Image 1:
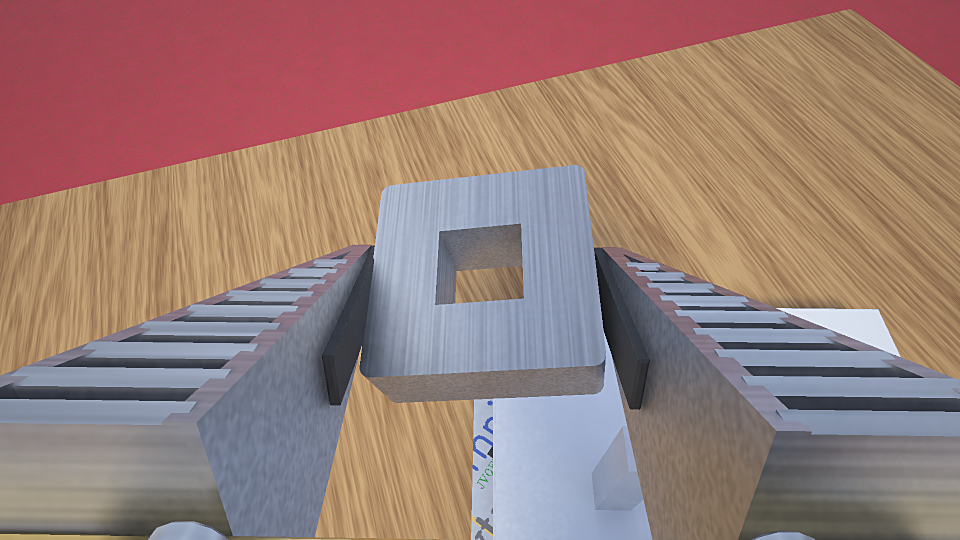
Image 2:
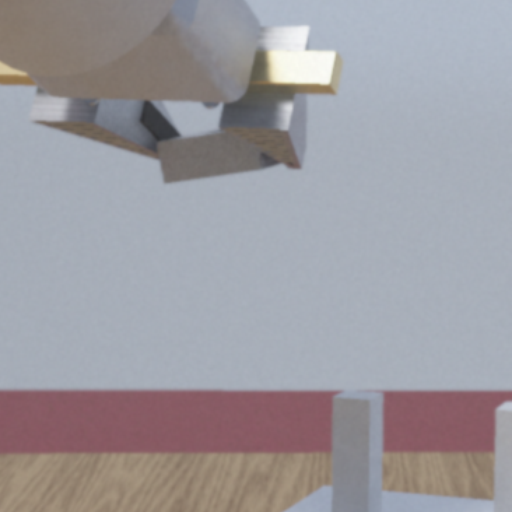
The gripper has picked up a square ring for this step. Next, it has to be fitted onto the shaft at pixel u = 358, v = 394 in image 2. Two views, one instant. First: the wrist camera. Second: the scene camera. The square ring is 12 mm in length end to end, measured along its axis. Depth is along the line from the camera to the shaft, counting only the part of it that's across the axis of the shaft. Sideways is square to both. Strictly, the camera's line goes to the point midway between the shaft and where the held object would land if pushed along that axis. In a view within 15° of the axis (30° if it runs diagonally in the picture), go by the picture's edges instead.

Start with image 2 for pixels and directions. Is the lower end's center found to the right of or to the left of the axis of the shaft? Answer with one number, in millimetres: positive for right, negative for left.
-36
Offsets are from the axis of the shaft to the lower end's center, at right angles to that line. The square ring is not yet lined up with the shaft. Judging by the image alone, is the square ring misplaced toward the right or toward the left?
Toward the left
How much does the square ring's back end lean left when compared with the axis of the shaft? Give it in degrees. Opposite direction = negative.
11
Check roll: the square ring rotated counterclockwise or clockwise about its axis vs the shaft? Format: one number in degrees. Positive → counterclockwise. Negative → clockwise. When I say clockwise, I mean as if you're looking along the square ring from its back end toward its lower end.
0
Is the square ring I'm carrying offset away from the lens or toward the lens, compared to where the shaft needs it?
It's offset away from the lens.
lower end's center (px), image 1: (492, 301)
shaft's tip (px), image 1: (648, 448)
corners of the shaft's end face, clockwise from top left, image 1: (622, 426), (666, 426), (675, 472), (628, 471)
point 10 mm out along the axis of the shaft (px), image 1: (659, 436)
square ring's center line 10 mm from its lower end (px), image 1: (481, 270)
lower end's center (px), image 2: (235, 169)
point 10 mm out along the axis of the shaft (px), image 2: (358, 361)
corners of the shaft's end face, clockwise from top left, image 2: (332, 397), (346, 389), (383, 392), (369, 399)
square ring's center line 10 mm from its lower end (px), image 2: (229, 136)
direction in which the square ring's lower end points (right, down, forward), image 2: [0.16, 0.97, 0.18]
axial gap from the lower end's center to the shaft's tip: 64 mm
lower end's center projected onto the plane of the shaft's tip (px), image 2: (235, 382)
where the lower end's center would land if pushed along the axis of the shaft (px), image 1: (488, 429)
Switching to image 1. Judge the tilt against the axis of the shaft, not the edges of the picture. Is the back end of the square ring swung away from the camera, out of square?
No
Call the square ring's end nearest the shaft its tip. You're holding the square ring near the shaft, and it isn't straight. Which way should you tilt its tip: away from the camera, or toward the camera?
toward
